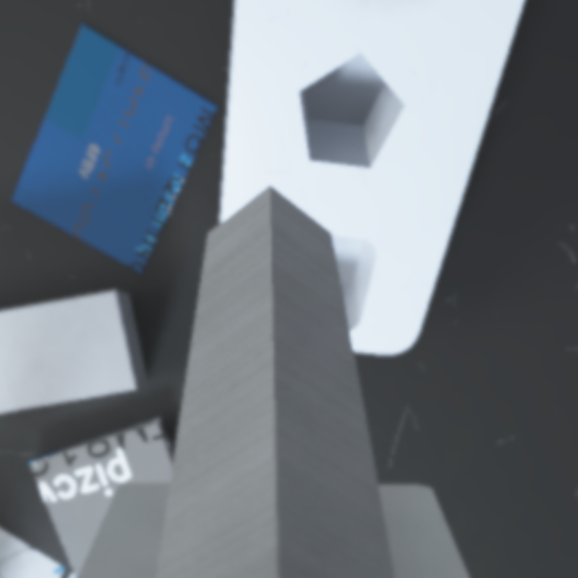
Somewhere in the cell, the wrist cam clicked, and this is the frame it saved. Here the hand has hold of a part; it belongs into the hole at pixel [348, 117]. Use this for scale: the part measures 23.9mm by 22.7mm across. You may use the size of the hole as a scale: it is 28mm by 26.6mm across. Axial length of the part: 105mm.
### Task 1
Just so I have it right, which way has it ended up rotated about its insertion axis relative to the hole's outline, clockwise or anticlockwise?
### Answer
Anticlockwise
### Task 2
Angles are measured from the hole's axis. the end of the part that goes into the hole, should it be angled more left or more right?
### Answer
right
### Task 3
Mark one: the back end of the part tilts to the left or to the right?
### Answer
right
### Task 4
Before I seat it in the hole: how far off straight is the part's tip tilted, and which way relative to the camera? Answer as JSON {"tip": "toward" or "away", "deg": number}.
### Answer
{"tip": "away", "deg": 7}
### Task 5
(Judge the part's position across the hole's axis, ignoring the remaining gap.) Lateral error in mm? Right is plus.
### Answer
-19.4 mm
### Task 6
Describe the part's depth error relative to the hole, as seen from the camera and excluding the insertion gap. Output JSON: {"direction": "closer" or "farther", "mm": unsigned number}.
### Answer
{"direction": "closer", "mm": 4.4}
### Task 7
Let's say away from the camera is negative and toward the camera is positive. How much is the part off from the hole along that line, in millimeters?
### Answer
+4.4 mm
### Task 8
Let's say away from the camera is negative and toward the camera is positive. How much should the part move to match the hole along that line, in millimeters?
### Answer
-4.4 mm
